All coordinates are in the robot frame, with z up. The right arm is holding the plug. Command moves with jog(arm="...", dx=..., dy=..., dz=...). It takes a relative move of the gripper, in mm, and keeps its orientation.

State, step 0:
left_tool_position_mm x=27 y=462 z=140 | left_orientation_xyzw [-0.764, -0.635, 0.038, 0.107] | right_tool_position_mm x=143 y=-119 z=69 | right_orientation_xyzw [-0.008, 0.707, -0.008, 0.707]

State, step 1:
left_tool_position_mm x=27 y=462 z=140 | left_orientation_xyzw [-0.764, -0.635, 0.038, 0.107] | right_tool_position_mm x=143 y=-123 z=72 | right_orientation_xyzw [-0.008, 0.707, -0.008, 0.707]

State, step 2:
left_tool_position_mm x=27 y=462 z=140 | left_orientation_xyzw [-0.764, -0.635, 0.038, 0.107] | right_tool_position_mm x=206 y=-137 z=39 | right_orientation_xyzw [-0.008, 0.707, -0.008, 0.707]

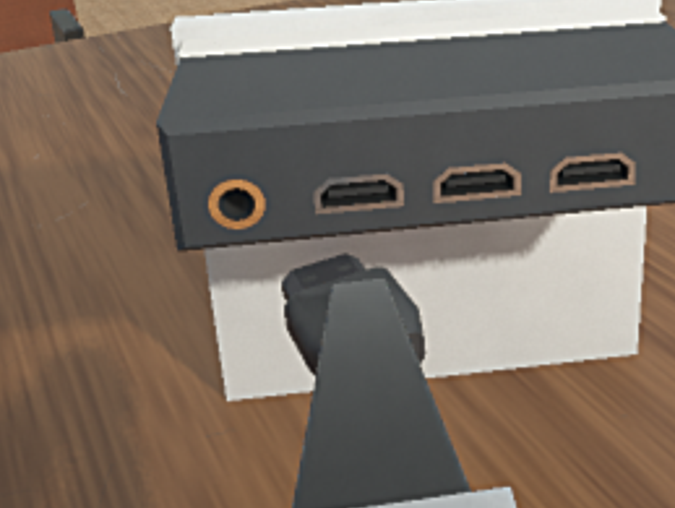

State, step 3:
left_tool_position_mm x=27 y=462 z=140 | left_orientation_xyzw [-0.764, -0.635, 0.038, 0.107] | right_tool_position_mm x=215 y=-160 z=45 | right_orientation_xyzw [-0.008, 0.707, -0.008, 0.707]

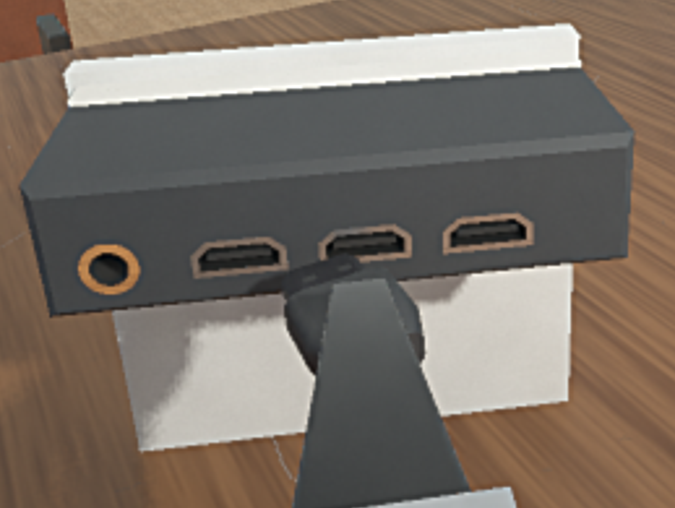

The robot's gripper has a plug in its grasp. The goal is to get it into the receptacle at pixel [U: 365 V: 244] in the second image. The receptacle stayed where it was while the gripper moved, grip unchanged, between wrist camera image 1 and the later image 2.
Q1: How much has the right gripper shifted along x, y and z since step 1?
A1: x=72 y=-37 z=-27
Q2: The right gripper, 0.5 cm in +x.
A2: jog(arm="right", dx=5, dy=0, dz=0)
